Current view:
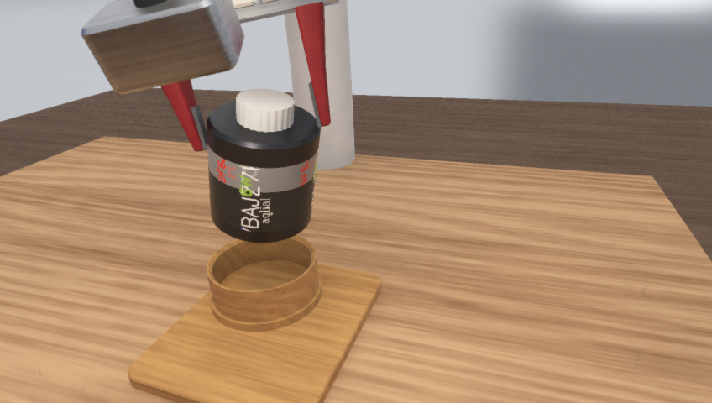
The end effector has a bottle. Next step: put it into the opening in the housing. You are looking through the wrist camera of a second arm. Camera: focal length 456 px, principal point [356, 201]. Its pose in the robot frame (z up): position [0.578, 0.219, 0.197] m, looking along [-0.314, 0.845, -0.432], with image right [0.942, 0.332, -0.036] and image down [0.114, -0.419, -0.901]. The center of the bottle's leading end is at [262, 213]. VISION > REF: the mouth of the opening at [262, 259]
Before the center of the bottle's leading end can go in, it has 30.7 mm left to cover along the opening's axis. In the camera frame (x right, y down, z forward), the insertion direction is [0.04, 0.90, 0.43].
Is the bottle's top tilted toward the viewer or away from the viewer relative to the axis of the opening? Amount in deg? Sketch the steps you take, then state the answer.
If it were straight, the bottle would be seen about 64° from end-on
It's seen about 54° from end-on
Its top leans 64 - 54 = 10° toward the viewer, so its bottom points away from the viewer
Final answer: Toward, 10°
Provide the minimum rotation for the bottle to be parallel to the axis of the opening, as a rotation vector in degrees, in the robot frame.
[-4, -12, 0]
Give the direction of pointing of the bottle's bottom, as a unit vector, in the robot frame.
[-0.21, 0.07, -0.97]
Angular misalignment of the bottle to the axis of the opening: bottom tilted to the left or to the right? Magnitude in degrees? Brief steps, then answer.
Bottom at [262, 213]
50 mm back along its center line: [264, 143]
If it were straight, that would be at [251, 138]
The difference has a component of 11.8 px to the right
At about 1.75 px/mm, that's 11.8 / 1.75 = 6.7 mm
Its top leans asin(6.7 / 50) = 8° that way, so its bottom points to the left
Final answer: Left, 8°
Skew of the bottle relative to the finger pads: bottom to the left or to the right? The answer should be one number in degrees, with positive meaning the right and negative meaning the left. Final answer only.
-18
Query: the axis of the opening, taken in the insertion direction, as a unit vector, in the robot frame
[0.00, 0.00, -1.00]
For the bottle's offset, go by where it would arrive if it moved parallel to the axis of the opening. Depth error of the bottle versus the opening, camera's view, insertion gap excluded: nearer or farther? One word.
farther
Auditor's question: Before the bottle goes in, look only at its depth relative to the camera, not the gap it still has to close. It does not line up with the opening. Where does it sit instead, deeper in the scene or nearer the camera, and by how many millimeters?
Deeper in the scene, 4.4 mm
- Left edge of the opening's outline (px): [211, 267]
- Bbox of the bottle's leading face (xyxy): [214, 188, 307, 242]
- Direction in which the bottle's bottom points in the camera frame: [-0.14, 0.82, 0.55]
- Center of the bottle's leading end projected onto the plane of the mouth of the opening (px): [267, 254]
